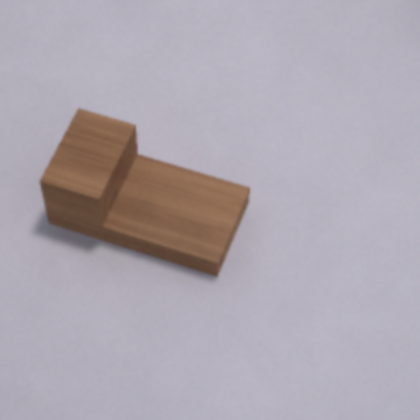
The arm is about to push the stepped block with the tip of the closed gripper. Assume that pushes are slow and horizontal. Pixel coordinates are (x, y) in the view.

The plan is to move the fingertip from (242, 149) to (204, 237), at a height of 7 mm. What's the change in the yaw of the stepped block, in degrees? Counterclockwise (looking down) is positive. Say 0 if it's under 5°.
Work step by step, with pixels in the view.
In the view, it goes mostly down.
The center of mass is at (126, 191). Projected to the push's height, it's at (127, 199).
The push's line passes right of the center of mass.
Pushing down, right of the center of mass, turns it clockwise.
Answer: -36
